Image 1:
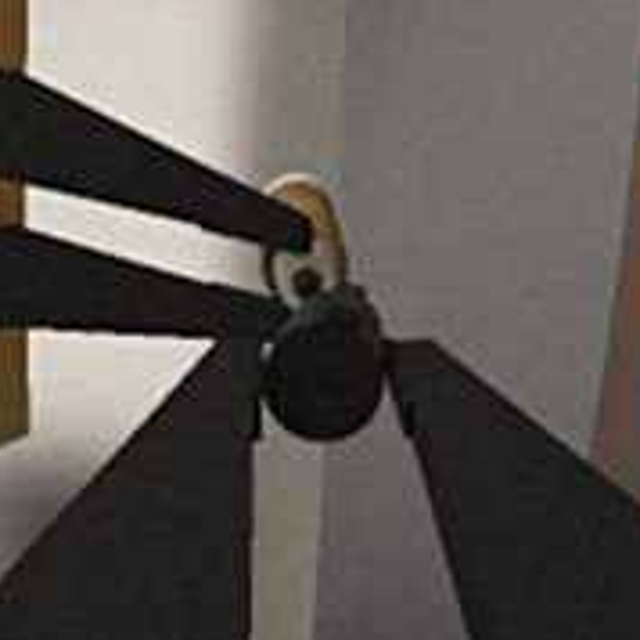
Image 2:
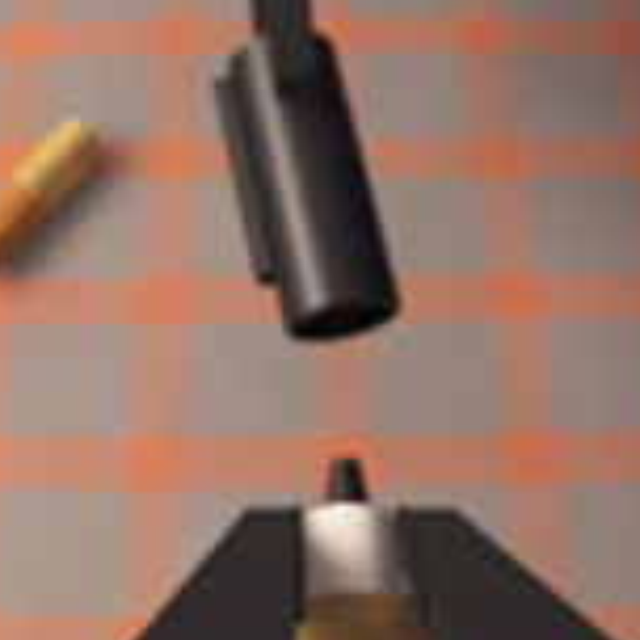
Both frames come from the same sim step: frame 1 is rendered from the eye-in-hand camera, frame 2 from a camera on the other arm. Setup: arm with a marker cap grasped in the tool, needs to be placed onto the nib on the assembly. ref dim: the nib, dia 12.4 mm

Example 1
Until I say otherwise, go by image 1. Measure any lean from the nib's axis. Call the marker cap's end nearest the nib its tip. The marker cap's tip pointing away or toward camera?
away

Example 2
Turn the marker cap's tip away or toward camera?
toward

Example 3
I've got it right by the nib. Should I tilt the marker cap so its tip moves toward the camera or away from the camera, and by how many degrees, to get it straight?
Tip toward the camera, 11°

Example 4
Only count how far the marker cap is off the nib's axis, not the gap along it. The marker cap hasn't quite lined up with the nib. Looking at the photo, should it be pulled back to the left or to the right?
It should be pulled back to the left.

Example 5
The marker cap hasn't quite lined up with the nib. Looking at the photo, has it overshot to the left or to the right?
It has overshot to the right.

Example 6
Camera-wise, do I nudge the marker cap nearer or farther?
nearer

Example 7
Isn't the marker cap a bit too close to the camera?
No

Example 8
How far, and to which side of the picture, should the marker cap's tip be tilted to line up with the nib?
4° to the left

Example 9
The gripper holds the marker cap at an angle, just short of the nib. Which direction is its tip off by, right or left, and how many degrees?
Right, 4 degrees

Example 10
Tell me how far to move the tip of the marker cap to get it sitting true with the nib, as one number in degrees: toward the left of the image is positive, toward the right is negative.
4°
